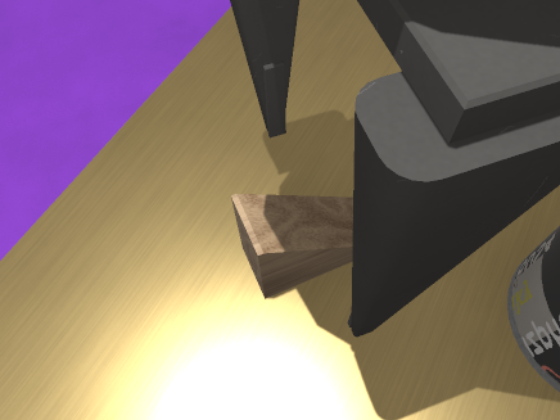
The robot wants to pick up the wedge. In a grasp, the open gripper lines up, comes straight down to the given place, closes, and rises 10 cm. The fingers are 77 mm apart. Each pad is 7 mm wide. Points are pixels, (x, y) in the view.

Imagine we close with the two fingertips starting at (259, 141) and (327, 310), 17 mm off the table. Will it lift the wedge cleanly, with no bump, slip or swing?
Yes
